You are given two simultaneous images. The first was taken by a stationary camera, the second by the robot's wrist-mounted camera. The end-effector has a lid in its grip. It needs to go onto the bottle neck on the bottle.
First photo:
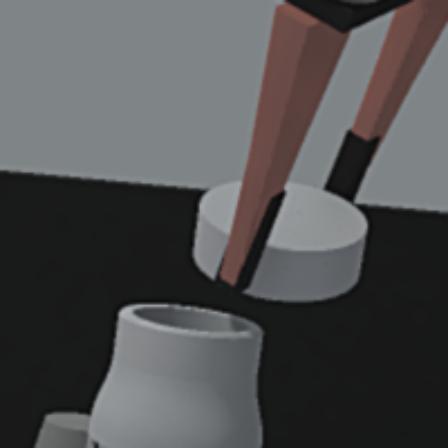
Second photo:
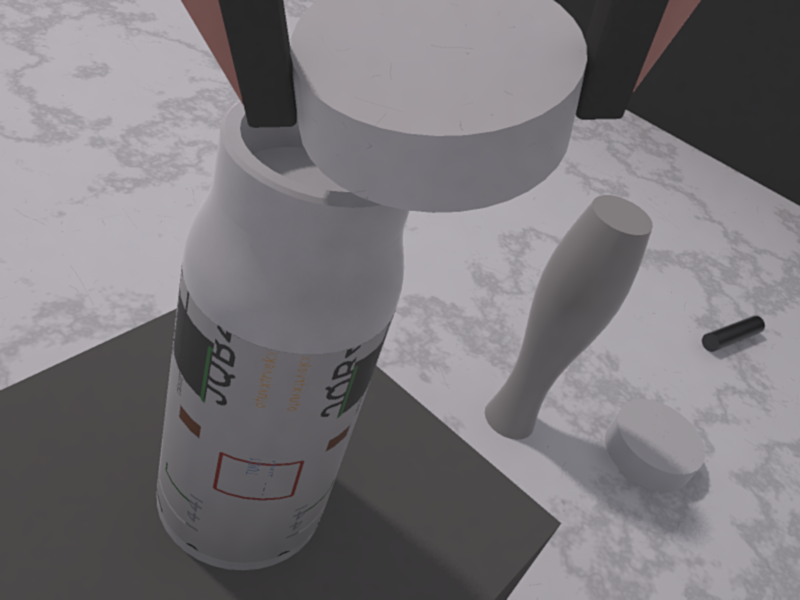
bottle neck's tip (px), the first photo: (191, 319)
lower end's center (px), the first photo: (276, 263)
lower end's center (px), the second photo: (434, 119)
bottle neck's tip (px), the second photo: (324, 141)
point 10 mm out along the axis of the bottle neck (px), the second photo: (335, 94)
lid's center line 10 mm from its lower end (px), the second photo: (437, 67)
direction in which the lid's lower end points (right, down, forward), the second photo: [-0.01, 0.64, 0.77]
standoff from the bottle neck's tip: 17.2 mm
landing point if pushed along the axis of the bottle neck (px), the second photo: (407, 202)
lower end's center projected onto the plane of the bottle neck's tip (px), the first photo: (266, 325)
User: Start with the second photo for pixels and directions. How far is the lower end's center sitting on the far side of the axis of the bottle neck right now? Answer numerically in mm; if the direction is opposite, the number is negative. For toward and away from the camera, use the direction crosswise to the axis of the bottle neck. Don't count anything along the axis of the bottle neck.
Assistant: -12.2
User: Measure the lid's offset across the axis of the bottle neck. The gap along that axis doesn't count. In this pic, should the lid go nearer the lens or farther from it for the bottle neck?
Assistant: Farther
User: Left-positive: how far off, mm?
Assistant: -17.6 mm
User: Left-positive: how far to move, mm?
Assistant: 17.6 mm
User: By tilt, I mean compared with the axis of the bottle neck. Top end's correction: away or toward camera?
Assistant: away
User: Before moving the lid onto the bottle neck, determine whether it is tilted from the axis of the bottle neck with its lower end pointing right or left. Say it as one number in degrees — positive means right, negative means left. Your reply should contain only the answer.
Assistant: 13
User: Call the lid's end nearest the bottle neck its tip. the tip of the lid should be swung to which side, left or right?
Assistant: left
